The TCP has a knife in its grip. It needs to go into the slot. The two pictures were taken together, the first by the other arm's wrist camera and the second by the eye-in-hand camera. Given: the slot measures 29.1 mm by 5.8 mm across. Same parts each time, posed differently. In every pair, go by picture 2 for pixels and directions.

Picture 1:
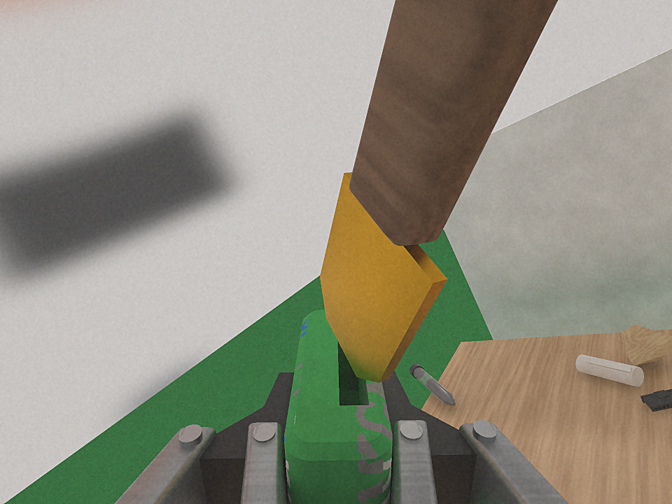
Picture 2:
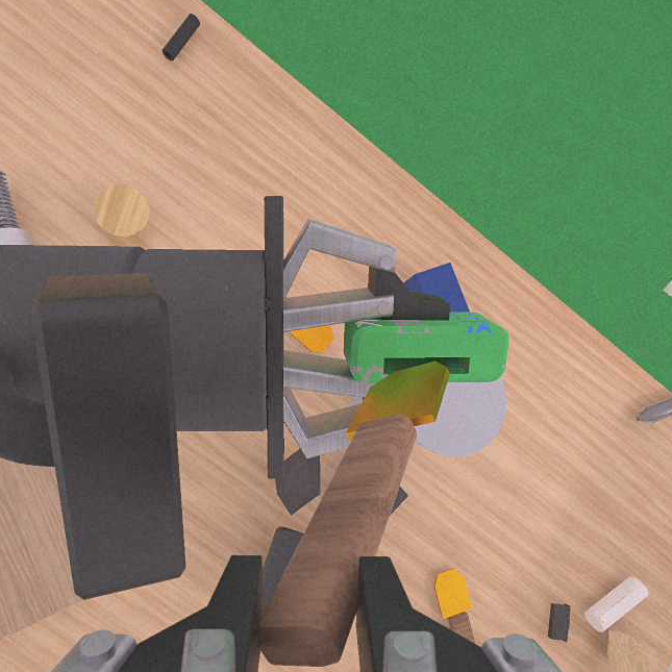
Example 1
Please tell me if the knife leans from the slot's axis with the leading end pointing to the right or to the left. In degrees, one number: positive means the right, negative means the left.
24
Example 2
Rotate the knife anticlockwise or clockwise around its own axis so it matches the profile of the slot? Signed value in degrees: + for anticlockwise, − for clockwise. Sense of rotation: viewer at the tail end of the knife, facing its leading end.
-27
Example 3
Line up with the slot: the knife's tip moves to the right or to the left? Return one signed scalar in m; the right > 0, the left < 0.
0.007
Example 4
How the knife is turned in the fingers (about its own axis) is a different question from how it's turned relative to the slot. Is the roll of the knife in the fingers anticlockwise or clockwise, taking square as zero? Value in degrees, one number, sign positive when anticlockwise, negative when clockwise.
29
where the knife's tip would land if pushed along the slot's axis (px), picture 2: [407, 360]

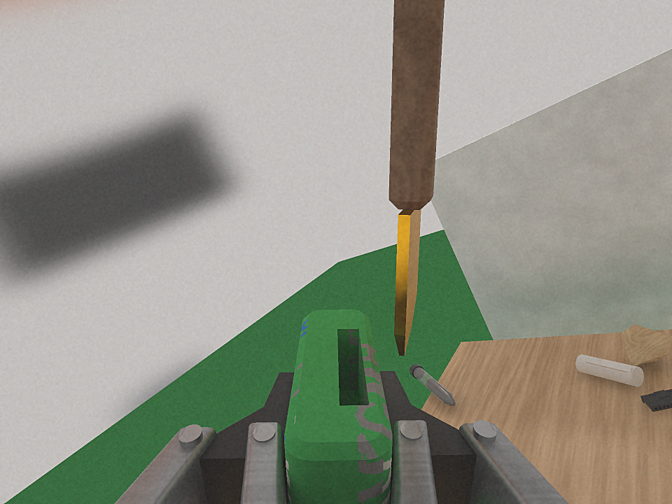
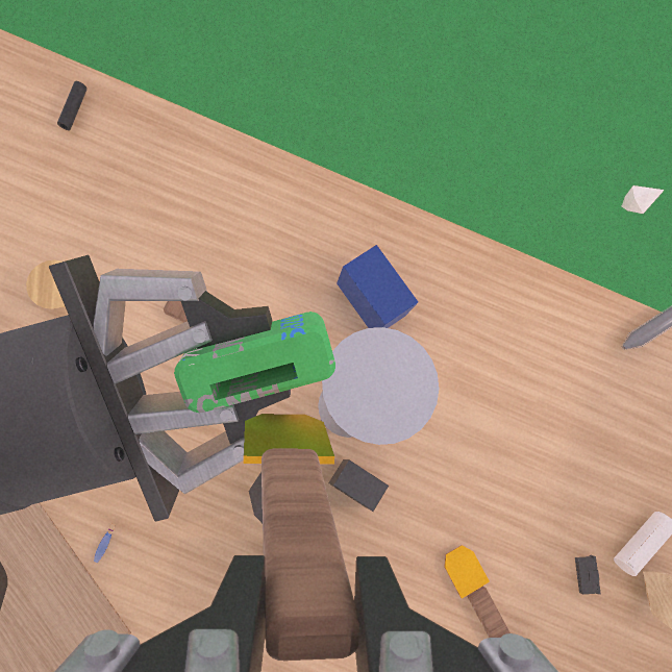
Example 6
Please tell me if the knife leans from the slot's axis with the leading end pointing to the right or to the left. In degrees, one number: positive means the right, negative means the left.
-3
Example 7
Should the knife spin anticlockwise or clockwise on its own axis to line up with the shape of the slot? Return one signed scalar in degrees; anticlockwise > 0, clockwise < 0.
18
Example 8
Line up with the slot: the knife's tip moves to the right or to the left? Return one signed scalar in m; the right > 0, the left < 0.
-0.011
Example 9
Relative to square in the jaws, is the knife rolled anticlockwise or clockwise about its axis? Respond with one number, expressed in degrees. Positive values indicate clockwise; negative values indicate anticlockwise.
3
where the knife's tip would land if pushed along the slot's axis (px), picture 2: [283, 414]

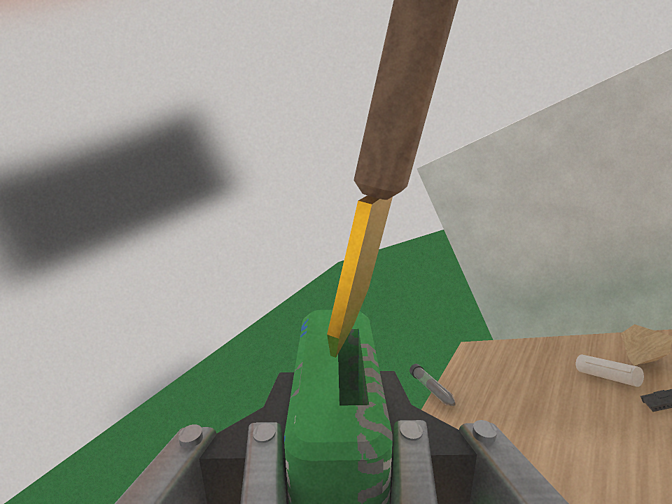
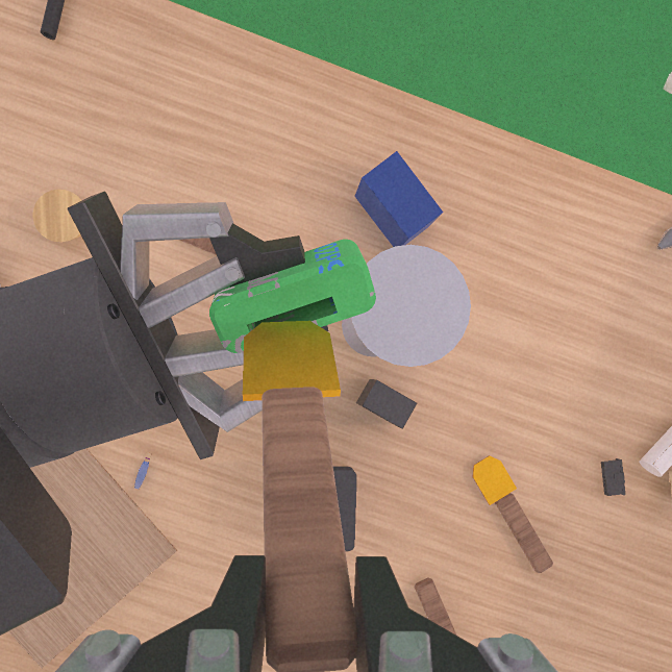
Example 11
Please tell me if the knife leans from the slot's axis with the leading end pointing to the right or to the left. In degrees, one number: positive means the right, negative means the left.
-2
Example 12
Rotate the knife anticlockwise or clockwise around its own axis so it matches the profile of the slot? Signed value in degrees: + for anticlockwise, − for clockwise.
18
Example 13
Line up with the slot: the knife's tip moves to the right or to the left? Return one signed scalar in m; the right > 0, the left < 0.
0.002
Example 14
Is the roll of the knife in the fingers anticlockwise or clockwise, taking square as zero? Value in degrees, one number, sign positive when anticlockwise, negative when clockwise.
0
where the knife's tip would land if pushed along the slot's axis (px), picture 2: [286, 315]
